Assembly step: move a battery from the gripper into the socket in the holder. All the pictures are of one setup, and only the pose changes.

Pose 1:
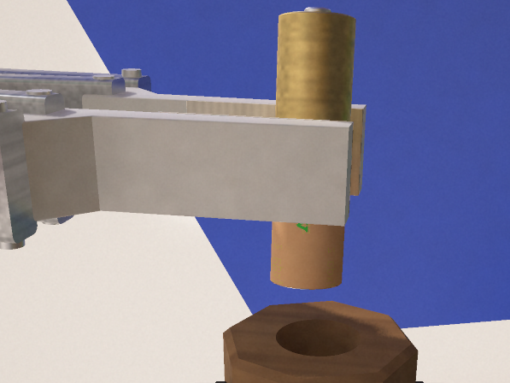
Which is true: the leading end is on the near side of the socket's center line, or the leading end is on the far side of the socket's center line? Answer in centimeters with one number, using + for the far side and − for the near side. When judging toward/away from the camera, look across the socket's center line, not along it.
0.34
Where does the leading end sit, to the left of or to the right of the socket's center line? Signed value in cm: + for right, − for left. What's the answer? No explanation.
-0.27
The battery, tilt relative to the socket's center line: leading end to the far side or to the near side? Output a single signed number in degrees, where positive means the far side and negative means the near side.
-9
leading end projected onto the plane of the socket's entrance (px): x=305, y=329
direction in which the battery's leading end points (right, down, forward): [-0.04, 0.97, 0.24]

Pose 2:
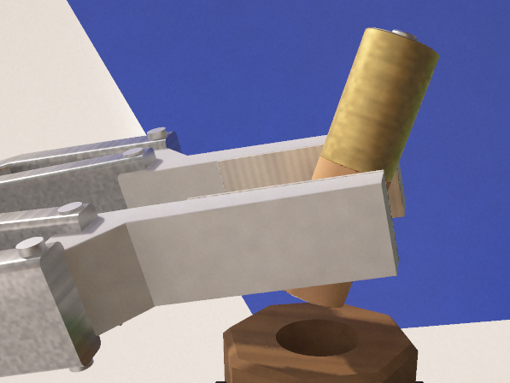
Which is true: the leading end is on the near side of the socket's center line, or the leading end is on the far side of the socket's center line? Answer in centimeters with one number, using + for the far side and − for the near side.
0.00
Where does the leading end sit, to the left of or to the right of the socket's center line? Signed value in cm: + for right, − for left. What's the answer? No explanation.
-0.21
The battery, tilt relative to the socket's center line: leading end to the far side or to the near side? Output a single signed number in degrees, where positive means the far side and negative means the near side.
-9
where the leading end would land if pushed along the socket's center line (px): x=308, y=336
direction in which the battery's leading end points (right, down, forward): [-0.34, 0.91, 0.23]

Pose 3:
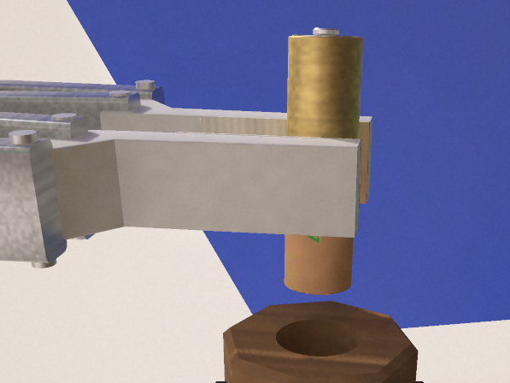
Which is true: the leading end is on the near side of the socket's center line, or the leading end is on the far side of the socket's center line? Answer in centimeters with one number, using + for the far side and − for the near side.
1.24
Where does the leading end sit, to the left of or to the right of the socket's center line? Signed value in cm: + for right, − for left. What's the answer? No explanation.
-0.04
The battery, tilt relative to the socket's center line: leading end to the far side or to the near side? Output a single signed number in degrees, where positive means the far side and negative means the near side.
-3
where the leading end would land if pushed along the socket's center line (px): x=317, y=312
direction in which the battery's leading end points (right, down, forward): [-0.02, 0.94, 0.34]

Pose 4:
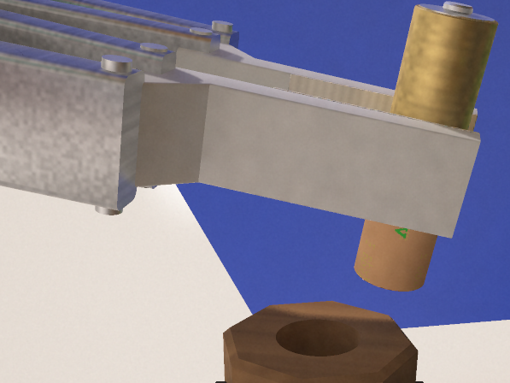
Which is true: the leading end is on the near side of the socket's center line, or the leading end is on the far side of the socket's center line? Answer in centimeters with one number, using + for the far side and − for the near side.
0.51
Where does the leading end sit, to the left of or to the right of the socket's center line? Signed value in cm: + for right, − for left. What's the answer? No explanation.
1.35
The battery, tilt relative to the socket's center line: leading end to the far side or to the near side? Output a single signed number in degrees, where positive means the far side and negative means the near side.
5
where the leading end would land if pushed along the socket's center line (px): x=385, y=329
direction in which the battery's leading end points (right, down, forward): [-0.17, 0.87, 0.46]

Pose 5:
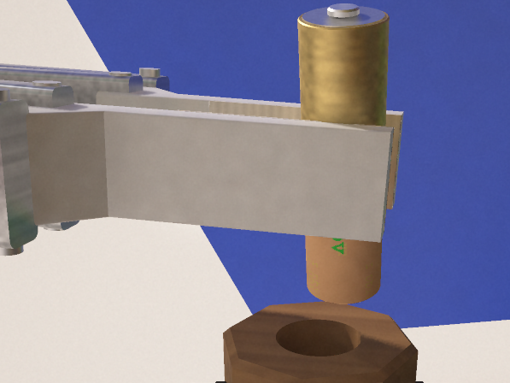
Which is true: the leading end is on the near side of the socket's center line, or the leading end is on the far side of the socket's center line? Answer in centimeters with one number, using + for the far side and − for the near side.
-0.04
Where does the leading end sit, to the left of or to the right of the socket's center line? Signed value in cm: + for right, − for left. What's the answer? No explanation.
0.47
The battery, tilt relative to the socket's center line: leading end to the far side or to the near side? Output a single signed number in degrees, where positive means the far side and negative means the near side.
12
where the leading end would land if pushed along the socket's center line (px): x=341, y=338
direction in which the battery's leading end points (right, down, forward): [0.04, 0.83, 0.56]

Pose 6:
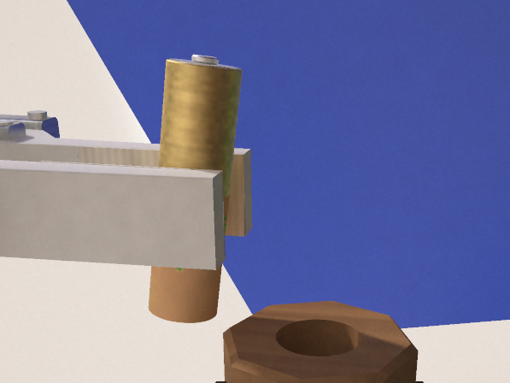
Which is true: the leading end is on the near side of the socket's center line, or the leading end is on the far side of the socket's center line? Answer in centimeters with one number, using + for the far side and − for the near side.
0.99
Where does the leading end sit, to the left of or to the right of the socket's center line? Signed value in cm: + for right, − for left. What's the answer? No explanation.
-2.77
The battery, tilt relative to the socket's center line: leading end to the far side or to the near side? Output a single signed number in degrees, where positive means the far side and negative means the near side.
-3
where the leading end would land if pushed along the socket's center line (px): x=183, y=319
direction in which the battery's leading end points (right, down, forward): [-0.13, 0.94, 0.33]

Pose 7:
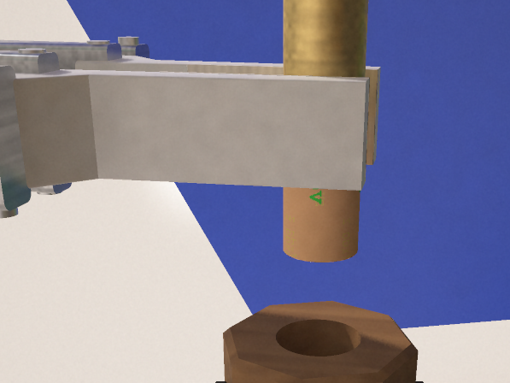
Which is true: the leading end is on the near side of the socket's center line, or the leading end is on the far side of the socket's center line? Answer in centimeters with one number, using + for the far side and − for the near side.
0.00
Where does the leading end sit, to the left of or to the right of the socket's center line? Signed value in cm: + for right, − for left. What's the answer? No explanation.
0.00
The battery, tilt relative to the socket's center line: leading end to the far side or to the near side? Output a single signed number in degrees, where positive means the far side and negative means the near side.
0
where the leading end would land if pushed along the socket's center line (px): x=318, y=336
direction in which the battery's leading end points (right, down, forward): [-0.01, 0.92, 0.39]

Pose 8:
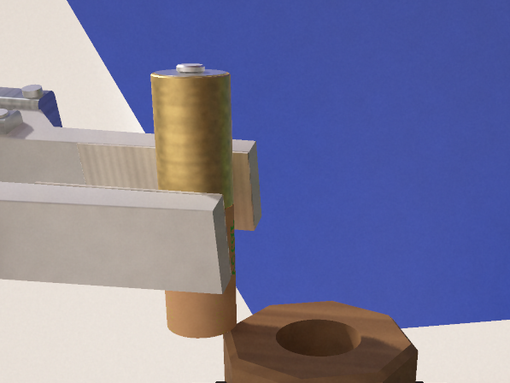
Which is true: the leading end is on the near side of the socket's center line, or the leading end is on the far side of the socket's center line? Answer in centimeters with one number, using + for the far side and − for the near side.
0.60
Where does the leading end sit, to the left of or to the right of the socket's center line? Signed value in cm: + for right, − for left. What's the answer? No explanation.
-2.36
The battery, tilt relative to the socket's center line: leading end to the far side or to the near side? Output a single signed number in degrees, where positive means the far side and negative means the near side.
0
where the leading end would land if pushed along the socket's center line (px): x=202, y=326
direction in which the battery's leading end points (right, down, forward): [-0.01, 0.92, 0.39]
